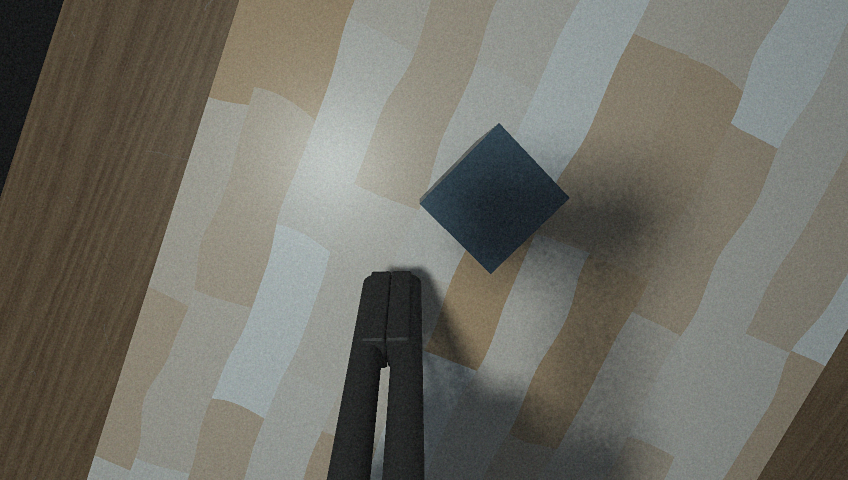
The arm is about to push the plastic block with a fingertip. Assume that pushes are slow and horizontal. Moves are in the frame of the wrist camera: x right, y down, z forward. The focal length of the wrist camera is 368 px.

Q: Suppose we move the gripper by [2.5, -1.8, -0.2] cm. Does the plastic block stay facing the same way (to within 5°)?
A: No

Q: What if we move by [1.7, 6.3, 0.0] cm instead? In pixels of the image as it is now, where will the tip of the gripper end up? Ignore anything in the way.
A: [442, 469]
